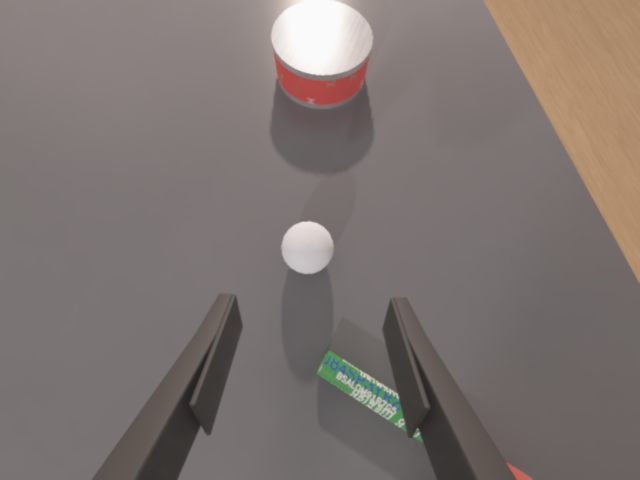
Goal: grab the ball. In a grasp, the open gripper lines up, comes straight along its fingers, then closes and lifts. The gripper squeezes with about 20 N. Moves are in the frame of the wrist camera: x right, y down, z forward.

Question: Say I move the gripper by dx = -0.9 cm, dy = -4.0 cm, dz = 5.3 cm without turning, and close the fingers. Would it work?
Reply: No.
